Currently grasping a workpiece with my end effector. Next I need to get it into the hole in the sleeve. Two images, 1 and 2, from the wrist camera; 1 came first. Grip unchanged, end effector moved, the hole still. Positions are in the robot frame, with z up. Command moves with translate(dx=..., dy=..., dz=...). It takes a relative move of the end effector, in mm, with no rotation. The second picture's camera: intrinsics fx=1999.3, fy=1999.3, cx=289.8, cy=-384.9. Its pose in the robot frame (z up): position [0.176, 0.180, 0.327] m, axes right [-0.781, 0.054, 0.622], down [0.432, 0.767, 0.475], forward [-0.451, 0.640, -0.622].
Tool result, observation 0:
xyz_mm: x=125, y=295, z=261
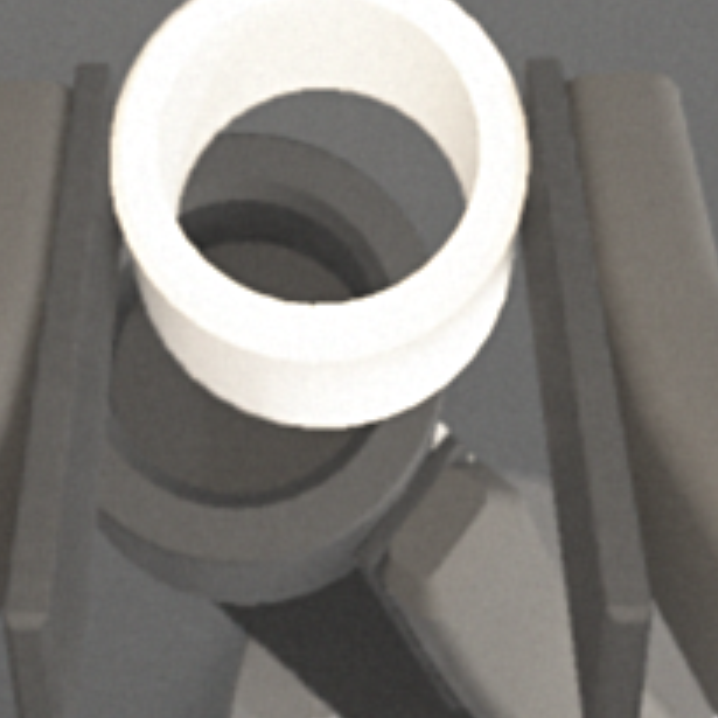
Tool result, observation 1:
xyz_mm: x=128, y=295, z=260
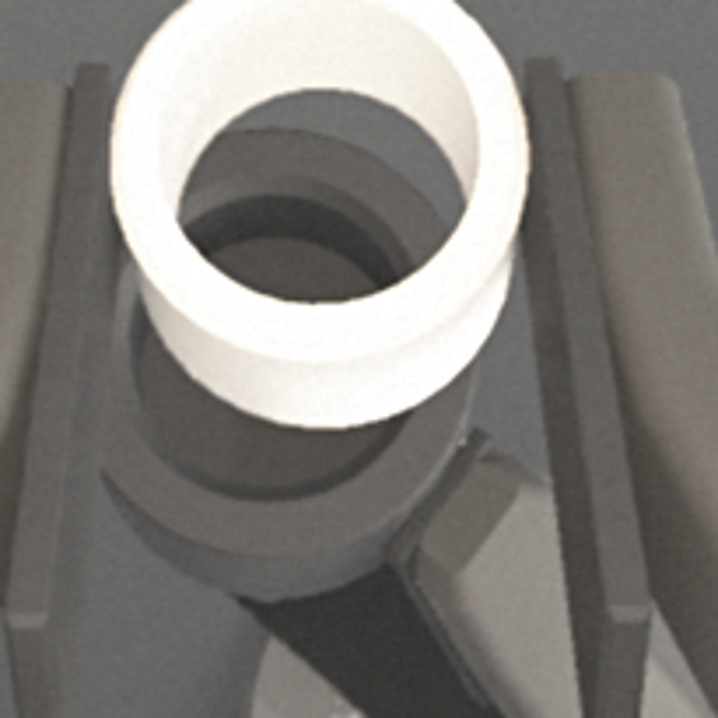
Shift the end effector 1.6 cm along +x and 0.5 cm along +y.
translate(dx=16, dy=5, dz=0)
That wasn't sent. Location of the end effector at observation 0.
x=125, y=295, z=261
